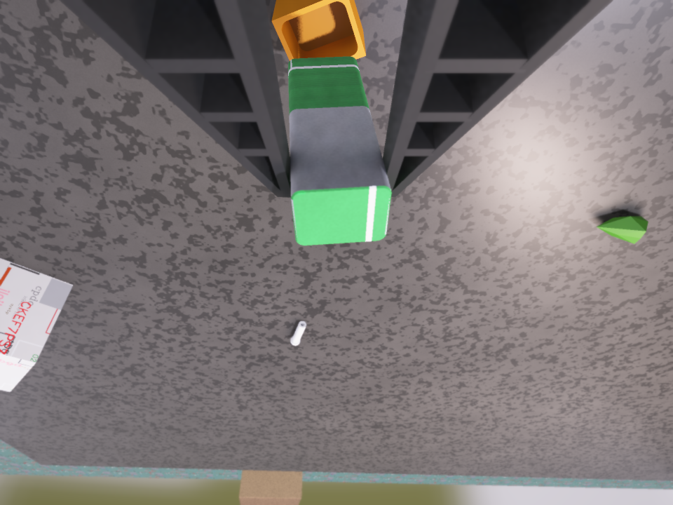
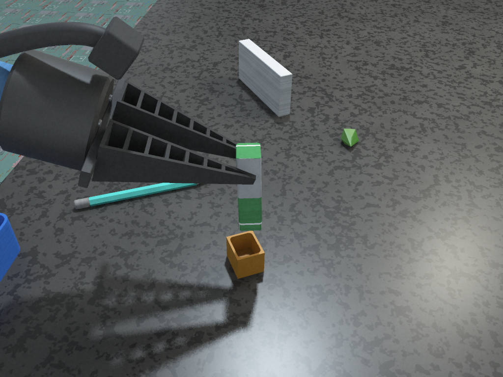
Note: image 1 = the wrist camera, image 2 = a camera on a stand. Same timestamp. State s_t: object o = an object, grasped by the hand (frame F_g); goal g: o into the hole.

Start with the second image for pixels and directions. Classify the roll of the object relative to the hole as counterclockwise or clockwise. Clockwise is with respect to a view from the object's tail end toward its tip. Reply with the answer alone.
Clockwise
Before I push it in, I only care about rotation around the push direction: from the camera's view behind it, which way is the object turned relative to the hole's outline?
Clockwise
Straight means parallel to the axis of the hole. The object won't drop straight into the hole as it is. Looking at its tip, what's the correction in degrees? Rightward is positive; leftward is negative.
-2°
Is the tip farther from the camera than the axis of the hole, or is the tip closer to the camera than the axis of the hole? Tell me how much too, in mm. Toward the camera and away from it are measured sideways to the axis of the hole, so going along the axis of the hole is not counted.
Farther, 1 mm
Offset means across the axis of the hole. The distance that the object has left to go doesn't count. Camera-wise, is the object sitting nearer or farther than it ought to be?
farther
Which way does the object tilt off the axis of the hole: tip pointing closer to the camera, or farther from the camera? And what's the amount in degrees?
Closer, 4°
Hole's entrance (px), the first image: [320, 38]
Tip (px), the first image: [323, 83]
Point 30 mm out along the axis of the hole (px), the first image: [318, 78]
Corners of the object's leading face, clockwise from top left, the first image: [287, 58], [357, 55], [355, 106], [291, 109]
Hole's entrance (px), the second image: [245, 244]
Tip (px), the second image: [250, 221]
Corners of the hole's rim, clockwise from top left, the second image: [228, 237], [251, 232], [261, 251], [238, 258]
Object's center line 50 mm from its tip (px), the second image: [248, 171]
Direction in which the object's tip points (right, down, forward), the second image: [0.02, 0.82, 0.57]
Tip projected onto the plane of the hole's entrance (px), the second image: [250, 243]
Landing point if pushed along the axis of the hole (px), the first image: [323, 50]
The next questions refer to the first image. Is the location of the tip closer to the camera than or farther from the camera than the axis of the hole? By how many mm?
Farther, 4 mm
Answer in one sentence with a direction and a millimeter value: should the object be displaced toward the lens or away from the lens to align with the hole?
It should be displaced 4 mm toward the lens.
